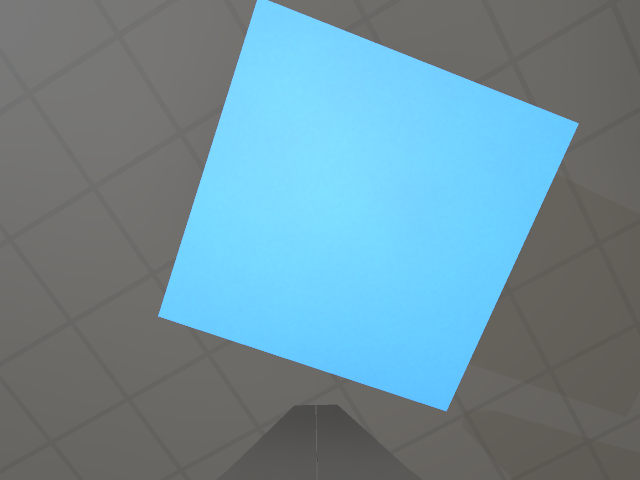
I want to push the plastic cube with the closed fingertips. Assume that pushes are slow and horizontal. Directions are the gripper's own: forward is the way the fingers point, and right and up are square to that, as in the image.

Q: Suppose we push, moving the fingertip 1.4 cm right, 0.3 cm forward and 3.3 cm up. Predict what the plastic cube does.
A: It slides, and turns counterclockwise by about 20° (seen from above).

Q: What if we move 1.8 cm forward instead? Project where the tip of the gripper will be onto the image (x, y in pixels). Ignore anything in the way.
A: (315, 374)
